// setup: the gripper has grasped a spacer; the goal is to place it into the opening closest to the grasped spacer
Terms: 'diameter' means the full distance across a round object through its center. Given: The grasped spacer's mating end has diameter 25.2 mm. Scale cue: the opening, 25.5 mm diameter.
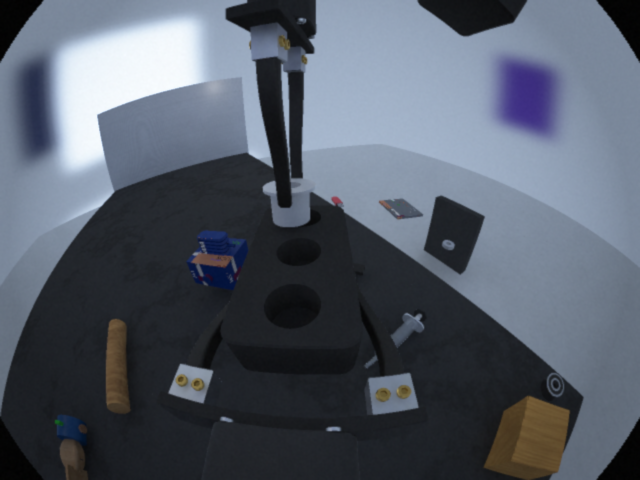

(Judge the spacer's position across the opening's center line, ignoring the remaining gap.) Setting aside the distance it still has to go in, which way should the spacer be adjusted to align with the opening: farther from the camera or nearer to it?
Farther
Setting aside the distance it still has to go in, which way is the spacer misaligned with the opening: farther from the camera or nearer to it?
Nearer
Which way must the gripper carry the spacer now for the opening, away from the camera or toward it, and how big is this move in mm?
Away from the camera, 5 mm.
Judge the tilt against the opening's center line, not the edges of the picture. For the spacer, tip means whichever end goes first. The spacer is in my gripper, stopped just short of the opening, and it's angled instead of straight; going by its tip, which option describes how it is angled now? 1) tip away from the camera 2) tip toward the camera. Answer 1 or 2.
2
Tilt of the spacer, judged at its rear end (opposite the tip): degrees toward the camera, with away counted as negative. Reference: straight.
-5°
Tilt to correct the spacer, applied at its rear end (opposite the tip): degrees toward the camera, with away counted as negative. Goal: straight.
5°
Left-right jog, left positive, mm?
-8 mm
